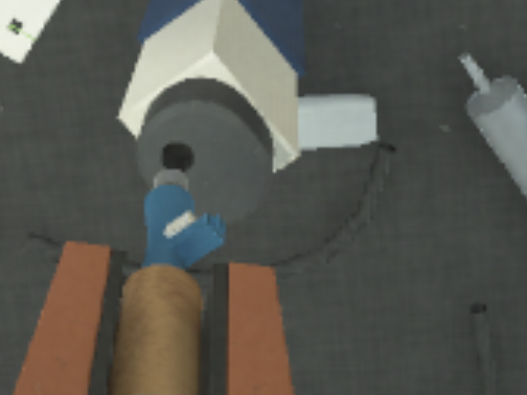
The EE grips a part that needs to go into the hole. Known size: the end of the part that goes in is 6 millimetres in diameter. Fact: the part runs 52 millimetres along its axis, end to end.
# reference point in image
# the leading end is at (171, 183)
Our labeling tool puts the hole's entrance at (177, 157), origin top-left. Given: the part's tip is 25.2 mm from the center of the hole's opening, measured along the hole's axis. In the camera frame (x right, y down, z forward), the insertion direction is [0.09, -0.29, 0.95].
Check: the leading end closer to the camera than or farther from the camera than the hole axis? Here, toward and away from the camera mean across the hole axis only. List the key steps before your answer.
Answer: Leading end at (171, 183), hole at (177, 157)
Gap along the axis ≈ 25.2 mm
Pushed straight in, it lands at (185, 115)
Its miss has a component of 43.1 px closer to the camera
Scale that way ≈ 4.58 px/mm
Offset = 43.1 / 4.58 = 9.4 mm
=> Closer
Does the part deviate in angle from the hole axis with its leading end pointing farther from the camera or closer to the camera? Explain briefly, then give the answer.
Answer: If it were straight, the part would be seen about 31° from end-on
It's seen about 33° from end-on
Its tail end leans 33 - 31 = 2° farther from the camera, so its leading end points closer to the camera
=> Closer
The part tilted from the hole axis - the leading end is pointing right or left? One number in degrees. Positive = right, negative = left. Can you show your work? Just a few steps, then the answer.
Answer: Leading end at (171, 183)
30 mm back along its center line: (161, 303)
If it were straight, that would be at (147, 295)
The difference has a component of 15.1 px right
At about 7.21 px/mm, that's 15.1 / 7.21 = 2.1 mm
Its tail end leans asin(2.1 / 30) = 4° that way, so its leading end points left
=> -4
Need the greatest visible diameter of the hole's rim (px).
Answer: 35 px
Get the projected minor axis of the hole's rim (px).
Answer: 31 px
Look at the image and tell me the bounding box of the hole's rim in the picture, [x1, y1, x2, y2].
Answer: [160, 141, 194, 172]
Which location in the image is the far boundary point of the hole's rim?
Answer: (174, 172)
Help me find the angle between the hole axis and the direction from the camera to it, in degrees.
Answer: 30 degrees
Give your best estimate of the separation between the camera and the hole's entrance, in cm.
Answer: 19.3 cm
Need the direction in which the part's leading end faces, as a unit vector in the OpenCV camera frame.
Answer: [0.03, -0.33, 0.94]
